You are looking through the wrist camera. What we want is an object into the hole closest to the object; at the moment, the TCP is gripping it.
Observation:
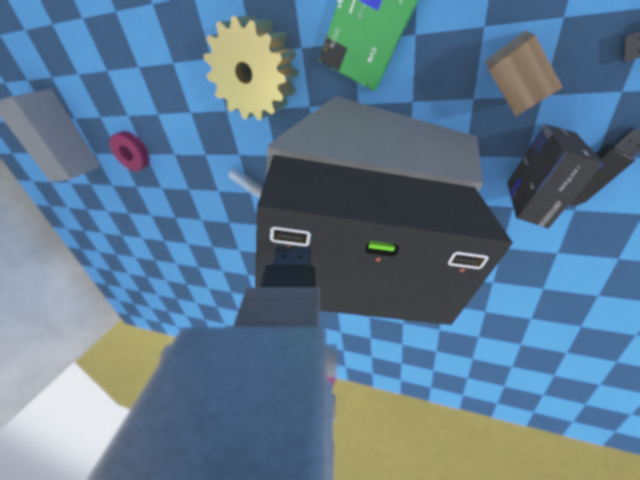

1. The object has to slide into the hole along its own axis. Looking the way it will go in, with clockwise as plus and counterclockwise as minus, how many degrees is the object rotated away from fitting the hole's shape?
-9.8°
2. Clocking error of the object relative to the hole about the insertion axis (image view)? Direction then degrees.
CCW 9.8 deg
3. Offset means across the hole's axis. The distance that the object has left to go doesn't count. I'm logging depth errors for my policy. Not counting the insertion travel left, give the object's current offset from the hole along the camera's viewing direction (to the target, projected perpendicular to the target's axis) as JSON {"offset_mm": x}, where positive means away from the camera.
{"offset_mm": -2}
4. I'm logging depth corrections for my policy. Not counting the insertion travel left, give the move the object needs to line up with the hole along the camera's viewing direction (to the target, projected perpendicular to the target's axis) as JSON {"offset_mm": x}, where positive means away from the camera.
{"offset_mm": 2}
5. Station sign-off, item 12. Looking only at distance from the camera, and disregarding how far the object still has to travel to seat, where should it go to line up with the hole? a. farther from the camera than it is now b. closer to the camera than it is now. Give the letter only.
a
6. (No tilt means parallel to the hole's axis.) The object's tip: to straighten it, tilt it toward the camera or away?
Toward, by 3.5°.
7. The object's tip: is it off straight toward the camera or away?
Away, by 3.5°.
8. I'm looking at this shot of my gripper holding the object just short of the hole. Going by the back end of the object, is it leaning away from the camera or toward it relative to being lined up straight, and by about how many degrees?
Toward the camera, 3.5°
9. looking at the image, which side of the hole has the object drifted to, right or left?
right
